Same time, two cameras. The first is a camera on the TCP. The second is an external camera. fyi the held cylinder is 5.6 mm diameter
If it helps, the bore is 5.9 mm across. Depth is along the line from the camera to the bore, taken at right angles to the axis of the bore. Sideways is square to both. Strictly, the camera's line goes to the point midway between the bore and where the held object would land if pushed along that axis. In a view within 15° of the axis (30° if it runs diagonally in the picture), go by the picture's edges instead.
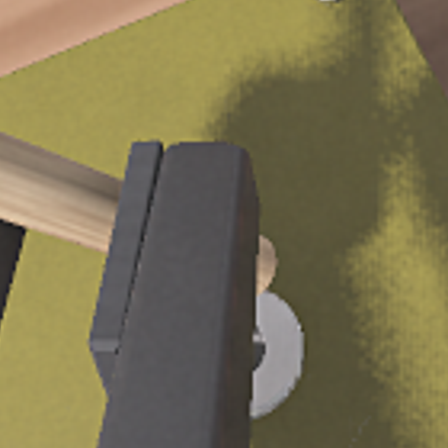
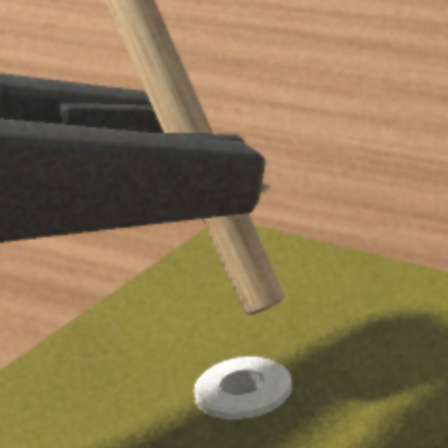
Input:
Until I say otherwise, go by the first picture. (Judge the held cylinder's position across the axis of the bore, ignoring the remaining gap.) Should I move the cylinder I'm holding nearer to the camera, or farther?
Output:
I should move it nearer.
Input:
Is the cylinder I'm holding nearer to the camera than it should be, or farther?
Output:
It's farther than it should be.
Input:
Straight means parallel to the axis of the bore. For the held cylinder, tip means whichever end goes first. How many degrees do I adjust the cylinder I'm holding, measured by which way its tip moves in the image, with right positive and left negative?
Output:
-26°
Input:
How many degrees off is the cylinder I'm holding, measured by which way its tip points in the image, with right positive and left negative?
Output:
26°
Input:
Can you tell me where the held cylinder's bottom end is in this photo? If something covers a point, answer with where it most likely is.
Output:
(253, 268)
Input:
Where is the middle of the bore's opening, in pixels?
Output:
(233, 349)
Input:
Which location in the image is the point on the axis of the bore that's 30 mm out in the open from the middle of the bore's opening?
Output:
(158, 219)
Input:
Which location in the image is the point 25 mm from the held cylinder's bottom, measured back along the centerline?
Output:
(39, 189)
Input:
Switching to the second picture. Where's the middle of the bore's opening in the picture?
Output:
(242, 381)
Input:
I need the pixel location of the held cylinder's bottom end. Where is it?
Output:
(266, 307)
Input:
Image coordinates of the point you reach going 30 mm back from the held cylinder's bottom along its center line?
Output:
(168, 86)
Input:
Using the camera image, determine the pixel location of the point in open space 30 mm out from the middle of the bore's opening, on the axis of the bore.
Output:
(210, 174)
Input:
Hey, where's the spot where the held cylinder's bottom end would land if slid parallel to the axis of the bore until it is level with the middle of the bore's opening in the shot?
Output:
(277, 385)
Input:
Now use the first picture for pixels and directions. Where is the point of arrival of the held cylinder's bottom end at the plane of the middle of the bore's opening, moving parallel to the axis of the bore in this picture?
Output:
(275, 315)
